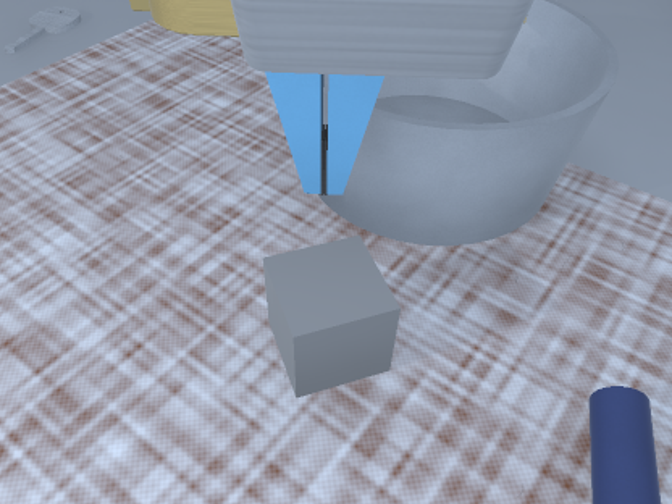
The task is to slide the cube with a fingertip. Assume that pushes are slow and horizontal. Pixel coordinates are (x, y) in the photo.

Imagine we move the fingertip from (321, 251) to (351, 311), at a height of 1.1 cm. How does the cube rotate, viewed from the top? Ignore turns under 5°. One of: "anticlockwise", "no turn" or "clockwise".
clockwise
